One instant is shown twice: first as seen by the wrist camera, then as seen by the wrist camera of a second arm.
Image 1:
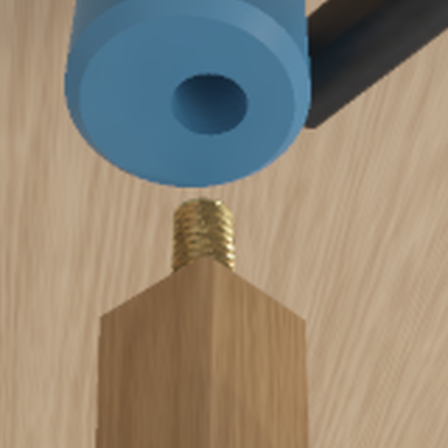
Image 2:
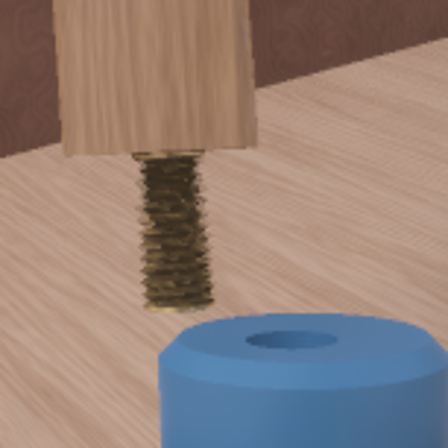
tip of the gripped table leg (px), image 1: (202, 217)
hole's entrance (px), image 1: (209, 105)
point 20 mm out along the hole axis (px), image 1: (207, 207)
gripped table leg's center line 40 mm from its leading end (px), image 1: (202, 437)
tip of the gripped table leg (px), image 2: (179, 307)
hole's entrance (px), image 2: (291, 339)
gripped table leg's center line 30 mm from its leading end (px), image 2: (163, 74)
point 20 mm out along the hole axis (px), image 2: (291, 168)
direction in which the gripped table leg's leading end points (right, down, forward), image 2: [0.05, 0.98, 0.21]
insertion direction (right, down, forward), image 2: [0.00, 0.97, 0.22]
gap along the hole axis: 1.2 mm
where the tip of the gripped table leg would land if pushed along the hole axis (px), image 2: (179, 316)
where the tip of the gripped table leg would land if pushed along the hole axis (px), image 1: (202, 211)

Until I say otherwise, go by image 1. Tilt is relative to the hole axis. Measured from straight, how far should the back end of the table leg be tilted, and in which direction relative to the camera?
3°, toward the camera

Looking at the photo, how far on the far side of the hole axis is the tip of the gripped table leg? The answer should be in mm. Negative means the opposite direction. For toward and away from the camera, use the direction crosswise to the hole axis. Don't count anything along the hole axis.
21.5

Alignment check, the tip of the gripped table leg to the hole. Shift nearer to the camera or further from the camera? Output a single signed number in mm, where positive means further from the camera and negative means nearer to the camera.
-21.5

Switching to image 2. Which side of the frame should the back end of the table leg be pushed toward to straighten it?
Right

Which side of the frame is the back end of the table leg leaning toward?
Left
